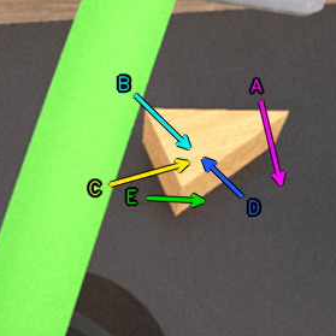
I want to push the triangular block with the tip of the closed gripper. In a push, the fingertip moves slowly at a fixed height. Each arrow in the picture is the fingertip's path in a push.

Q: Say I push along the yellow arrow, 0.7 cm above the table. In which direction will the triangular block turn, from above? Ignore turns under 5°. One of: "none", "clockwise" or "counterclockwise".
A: none
